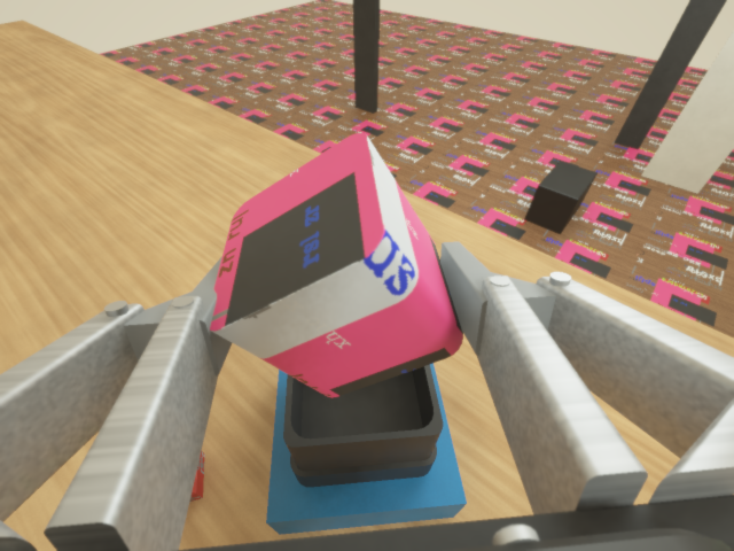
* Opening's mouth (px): [359, 366]
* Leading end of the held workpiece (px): [379, 311]
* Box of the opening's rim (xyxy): [289, 310, 437, 440]
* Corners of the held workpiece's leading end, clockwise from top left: [319, 285], [431, 231], [469, 350], [320, 402]
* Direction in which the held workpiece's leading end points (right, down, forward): [0.52, 0.55, 0.66]
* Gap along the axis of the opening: 28.7 mm
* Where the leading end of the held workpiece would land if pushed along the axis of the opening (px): [377, 354]
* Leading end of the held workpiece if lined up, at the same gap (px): [357, 324]
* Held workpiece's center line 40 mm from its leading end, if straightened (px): [383, 218]
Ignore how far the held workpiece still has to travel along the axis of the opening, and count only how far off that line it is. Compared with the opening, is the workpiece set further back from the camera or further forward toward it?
Further back
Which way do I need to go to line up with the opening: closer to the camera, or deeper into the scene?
Closer to the camera.
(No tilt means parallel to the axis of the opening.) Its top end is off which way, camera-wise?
Toward the camera.
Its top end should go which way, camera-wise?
Away from the camera.
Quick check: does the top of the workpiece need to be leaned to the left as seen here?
No.
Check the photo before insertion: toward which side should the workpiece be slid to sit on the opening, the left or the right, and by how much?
The left, 7.3 mm
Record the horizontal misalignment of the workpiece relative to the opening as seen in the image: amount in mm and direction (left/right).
7.3 mm right
